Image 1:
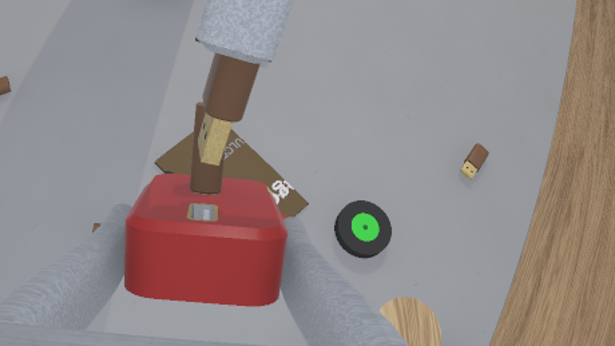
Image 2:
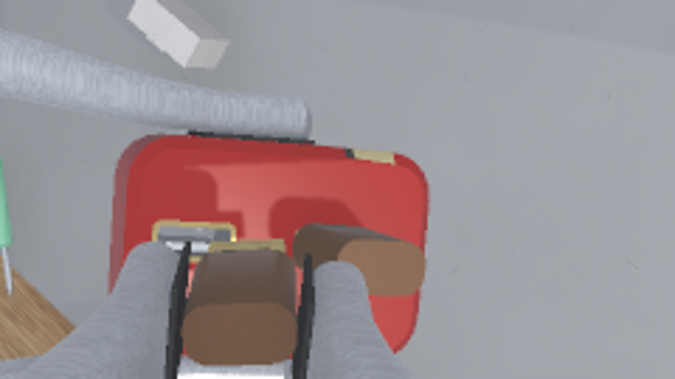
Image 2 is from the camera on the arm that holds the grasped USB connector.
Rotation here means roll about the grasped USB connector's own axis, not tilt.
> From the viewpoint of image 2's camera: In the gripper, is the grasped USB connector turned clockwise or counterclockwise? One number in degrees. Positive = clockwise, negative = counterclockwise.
-9
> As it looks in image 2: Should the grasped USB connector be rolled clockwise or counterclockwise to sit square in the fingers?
Clockwise
